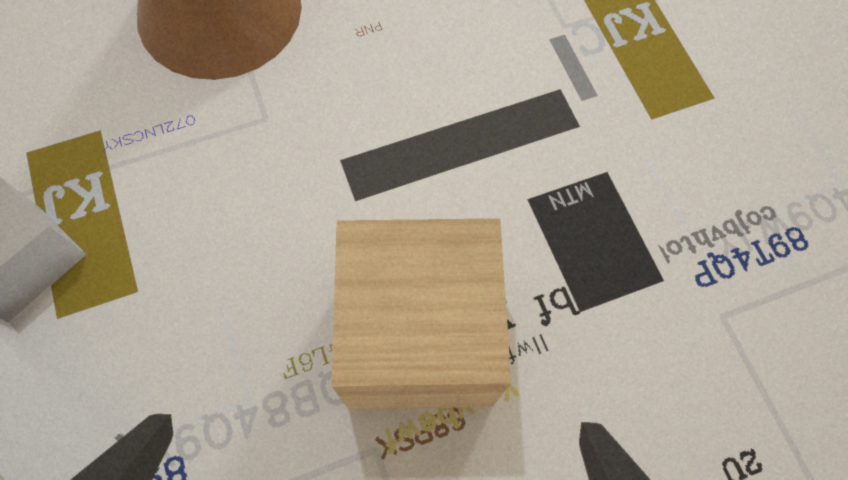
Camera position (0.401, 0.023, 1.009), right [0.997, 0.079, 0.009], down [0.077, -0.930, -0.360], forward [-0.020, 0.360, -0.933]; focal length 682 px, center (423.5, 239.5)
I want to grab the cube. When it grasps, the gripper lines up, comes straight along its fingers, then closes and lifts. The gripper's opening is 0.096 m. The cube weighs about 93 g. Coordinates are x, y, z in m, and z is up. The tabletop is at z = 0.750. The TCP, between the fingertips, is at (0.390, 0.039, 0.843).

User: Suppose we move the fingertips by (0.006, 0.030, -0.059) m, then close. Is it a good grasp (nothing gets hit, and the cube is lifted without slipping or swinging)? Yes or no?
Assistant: Yes

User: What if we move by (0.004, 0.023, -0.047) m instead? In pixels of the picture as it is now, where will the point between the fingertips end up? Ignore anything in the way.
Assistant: (405, 368)

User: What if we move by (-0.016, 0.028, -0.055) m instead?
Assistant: (344, 354)
